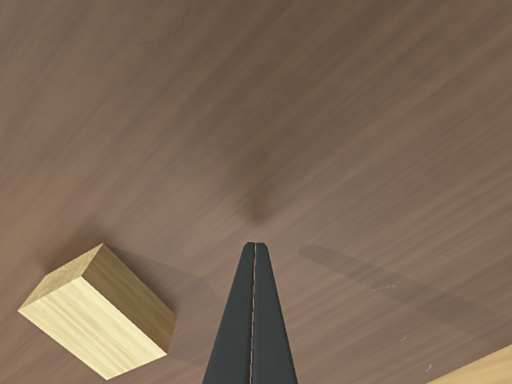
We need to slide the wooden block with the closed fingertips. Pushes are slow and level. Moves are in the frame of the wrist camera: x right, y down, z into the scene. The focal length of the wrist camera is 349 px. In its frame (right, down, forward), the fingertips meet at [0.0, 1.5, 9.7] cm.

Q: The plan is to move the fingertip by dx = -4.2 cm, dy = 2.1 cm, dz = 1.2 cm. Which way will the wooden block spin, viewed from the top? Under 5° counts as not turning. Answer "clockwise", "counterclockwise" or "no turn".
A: no turn

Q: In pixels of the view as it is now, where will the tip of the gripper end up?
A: [122, 306]

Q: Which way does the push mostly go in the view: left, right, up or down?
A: left
